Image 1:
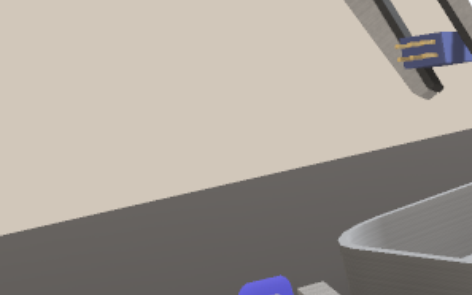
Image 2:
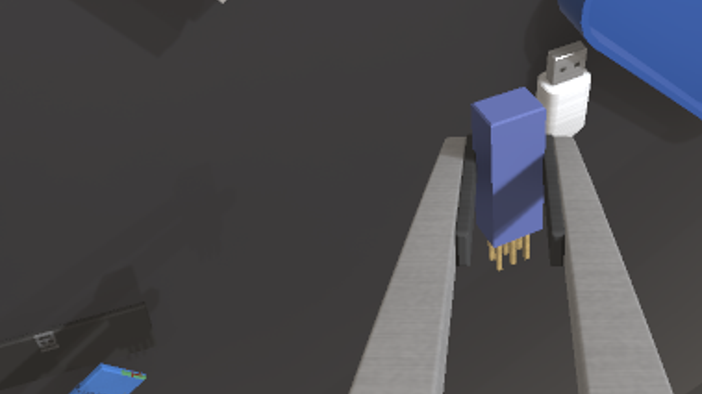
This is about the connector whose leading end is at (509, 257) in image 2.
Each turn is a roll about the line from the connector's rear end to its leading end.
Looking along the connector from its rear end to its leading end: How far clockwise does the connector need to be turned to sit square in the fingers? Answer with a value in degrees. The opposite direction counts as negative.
28.4

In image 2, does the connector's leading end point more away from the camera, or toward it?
away
